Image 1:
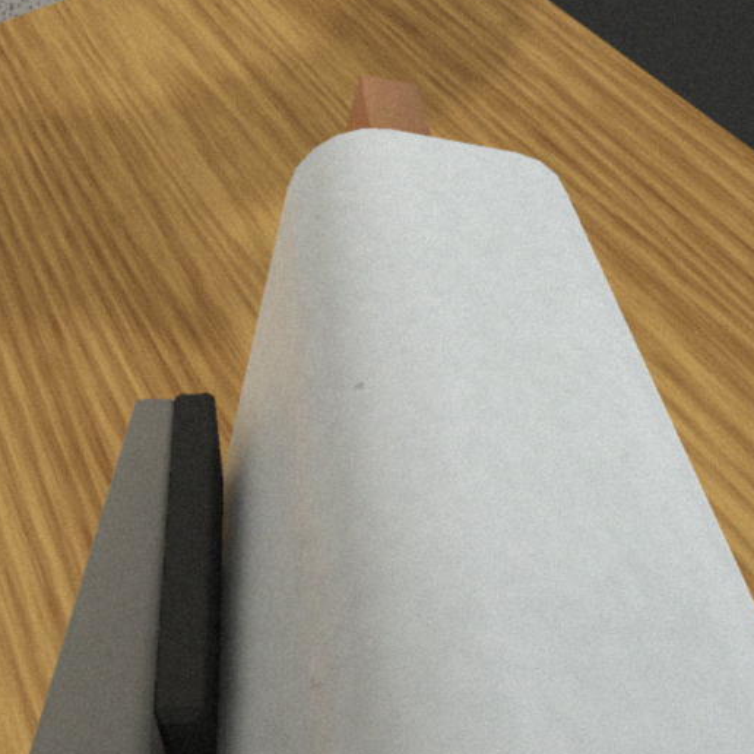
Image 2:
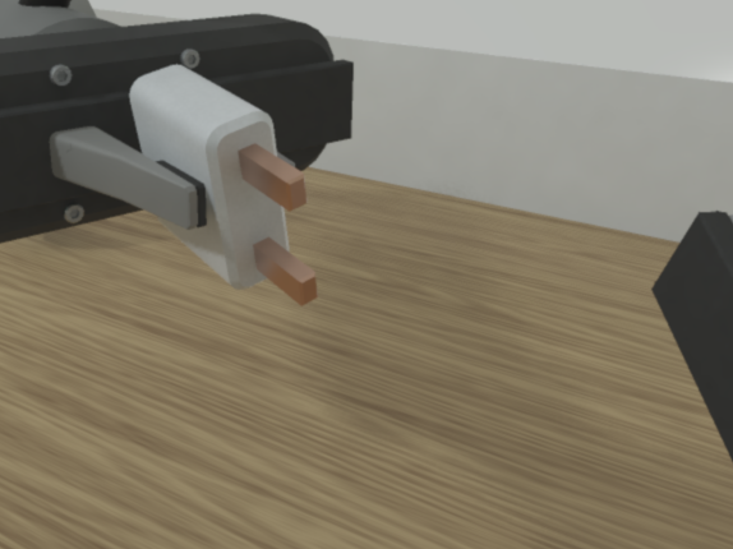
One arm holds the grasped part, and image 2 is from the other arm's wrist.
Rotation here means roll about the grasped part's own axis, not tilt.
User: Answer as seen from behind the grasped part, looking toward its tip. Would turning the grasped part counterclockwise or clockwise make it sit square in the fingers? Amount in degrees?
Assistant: counterclockwise, 11.8 degrees

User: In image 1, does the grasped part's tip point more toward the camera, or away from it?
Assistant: away
